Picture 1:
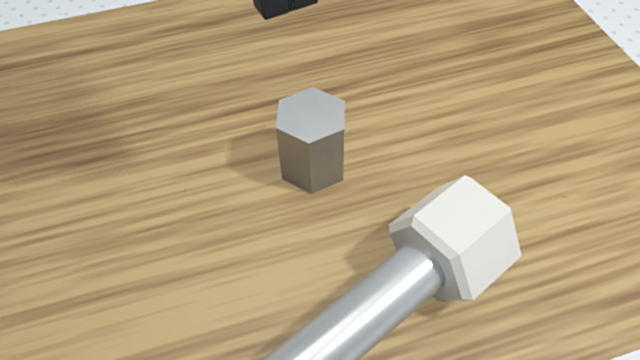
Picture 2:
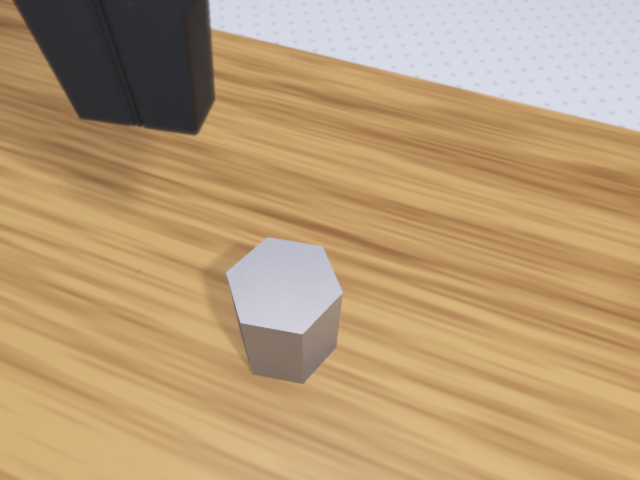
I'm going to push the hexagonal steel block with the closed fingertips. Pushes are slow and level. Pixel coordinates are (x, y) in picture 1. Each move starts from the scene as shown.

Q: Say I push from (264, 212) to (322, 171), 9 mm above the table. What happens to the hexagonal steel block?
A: It slides, and turns counterclockwise by about 60° (seen from above).

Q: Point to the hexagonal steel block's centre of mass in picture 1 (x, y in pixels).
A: (312, 141)

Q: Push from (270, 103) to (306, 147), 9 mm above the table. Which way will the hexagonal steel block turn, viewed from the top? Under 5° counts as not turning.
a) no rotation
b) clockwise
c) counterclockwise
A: a

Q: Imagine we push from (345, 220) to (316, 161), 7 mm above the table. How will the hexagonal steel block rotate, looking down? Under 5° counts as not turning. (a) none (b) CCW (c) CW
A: a
